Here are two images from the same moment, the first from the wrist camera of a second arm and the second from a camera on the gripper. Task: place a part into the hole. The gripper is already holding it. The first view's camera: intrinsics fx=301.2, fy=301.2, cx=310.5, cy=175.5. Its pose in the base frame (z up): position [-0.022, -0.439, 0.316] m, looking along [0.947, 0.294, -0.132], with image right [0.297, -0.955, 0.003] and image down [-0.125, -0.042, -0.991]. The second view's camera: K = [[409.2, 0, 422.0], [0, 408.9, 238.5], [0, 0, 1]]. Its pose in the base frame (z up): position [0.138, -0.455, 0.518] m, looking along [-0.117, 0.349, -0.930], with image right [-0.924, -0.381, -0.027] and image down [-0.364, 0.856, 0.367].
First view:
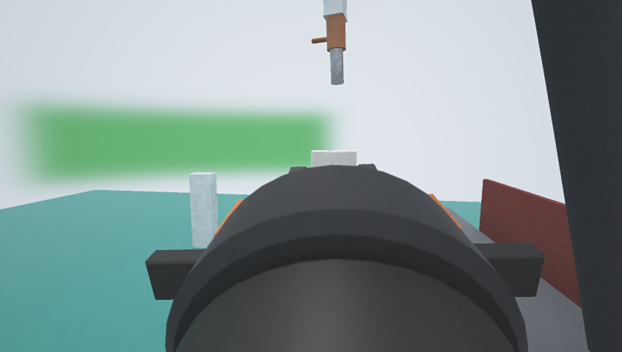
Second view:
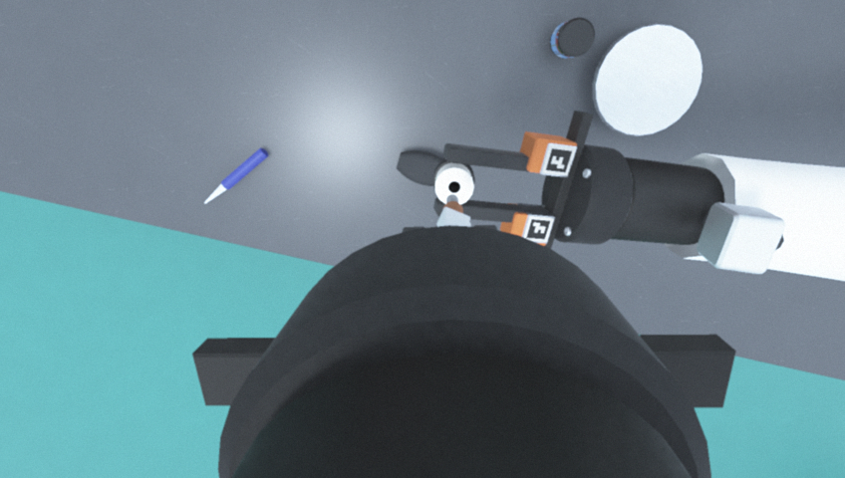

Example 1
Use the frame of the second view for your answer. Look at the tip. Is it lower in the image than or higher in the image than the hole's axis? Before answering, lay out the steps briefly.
Tip at (452, 199), hole at (454, 187)
Gap along the axis ≈ 28.9 mm
Pushed straight in, it lands at (451, 184)
Its miss has a component of 2.4 px up in the image
Scale that way ≈ 1.88 px/mm
Offset = 2.4 / 1.88 = 1.3 mm
So: Higher
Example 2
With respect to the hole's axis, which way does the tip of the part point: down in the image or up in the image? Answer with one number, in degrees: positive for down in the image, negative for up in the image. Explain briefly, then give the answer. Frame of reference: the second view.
Tip at (452, 199)
30 mm back along its center line: (453, 224)
If it were straight, that would be at (453, 220)
The difference has a component of 3.6 px down in the image
At about 2.46 px/mm, that's 3.6 / 2.46 = 1.5 mm
Its rear end leans asin(1.5 / 30) = 3° that way, so its tip points up in the image
So: -3
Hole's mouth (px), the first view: (333, 150)
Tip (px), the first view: (337, 83)
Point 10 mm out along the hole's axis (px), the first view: (334, 127)
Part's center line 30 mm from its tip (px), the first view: (335, 11)
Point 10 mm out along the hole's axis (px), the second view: (454, 192)
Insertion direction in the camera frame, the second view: [0.05, -0.36, 0.93]
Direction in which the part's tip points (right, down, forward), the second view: [0.05, -0.40, 0.91]
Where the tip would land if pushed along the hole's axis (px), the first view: (336, 150)
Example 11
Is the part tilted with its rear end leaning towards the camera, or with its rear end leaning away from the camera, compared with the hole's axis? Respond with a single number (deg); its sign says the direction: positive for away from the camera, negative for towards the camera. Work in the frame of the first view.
-1
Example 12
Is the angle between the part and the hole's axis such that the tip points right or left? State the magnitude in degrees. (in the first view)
Right, 3°
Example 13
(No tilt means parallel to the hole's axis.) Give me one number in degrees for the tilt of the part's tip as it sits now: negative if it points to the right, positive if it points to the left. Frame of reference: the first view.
-3°
